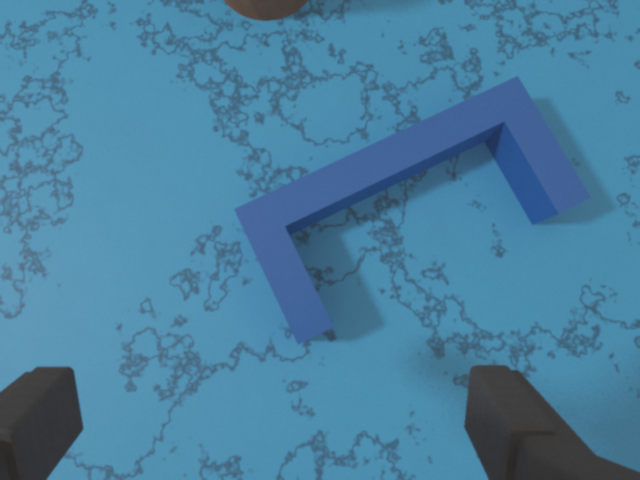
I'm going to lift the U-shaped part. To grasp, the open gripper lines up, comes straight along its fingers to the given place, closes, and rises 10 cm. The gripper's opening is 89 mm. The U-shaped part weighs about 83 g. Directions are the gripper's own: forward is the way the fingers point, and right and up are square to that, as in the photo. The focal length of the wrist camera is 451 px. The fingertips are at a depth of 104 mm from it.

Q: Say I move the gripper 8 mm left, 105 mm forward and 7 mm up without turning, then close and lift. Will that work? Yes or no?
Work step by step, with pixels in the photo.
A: Open fingertips: (179, 243) and (376, 243)
Their height above the table: 11 mm
Way in: clear.
The fingers overlap it by 18 mm from their tips.
Width at the pads: 27 mm
Once gripped, the pads press on it head-on.
Weight: about 83 g
Center of mass: (396, 189)
The pads can hold that.
Answer: Yes
